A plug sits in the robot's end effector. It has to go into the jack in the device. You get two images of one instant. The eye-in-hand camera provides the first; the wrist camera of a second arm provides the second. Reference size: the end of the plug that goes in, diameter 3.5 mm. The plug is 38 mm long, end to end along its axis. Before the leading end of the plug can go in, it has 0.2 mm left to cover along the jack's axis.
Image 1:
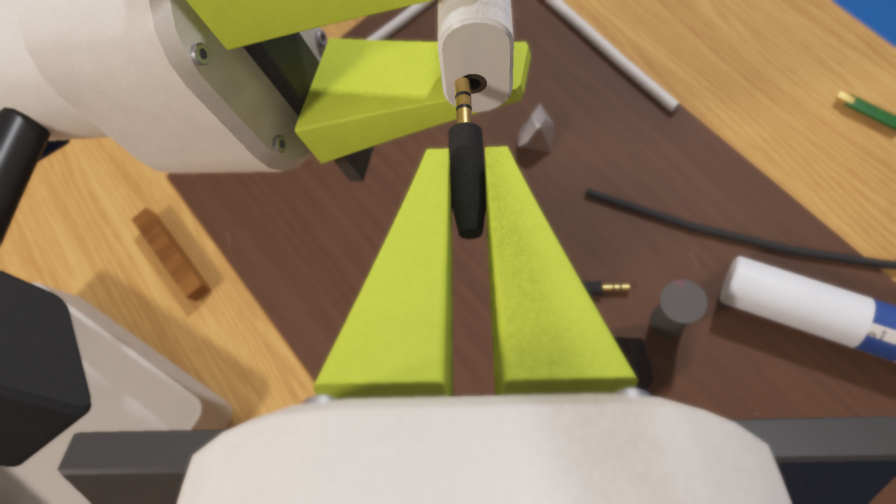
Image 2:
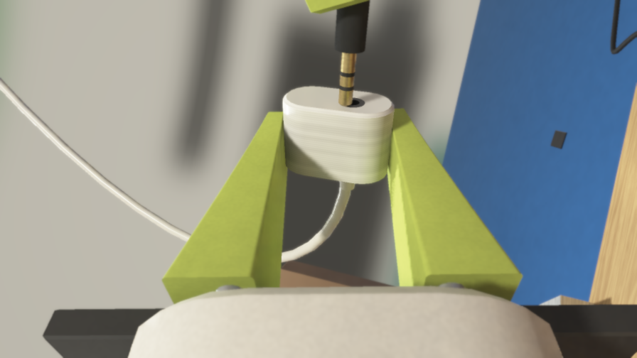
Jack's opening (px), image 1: [472, 83]
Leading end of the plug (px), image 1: [462, 81]
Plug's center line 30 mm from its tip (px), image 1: [468, 197]
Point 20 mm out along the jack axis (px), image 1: [475, 157]
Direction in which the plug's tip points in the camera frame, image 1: [-0.03, -0.91, 0.42]
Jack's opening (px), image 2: [352, 102]
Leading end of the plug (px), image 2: [345, 104]
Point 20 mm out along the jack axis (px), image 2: [356, 22]
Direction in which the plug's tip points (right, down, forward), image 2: [-0.05, 0.85, 0.52]
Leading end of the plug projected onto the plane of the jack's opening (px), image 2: [345, 105]
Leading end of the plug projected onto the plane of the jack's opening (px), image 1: [462, 80]
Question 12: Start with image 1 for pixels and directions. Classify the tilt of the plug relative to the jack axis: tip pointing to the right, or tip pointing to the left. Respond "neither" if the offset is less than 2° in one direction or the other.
neither
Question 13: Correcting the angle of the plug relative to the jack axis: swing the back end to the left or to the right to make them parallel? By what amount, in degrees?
Left, 1°
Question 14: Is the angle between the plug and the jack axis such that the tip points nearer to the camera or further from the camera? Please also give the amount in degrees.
Nearer, 2°
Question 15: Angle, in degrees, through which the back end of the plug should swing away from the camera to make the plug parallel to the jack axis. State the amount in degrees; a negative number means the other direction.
-2
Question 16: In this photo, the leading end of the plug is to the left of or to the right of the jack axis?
Left
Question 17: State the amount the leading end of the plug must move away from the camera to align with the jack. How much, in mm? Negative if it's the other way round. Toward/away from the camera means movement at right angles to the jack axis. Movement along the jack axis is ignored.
1.3
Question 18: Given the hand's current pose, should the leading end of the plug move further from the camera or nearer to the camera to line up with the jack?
Further
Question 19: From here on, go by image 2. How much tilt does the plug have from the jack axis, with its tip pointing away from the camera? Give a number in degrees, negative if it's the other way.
-1
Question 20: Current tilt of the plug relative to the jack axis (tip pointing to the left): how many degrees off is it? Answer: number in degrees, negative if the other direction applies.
2
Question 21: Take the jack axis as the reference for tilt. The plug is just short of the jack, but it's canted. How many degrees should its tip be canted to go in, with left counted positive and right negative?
-2°
